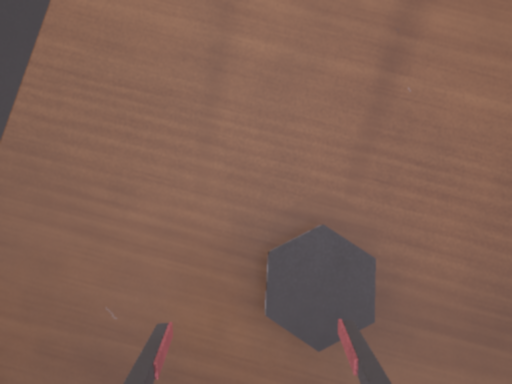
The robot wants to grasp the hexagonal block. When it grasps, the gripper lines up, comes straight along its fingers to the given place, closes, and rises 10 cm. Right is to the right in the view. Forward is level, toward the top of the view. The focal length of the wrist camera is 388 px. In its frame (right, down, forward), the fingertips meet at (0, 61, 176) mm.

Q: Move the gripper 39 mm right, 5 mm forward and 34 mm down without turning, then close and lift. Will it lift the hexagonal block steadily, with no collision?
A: Yes.
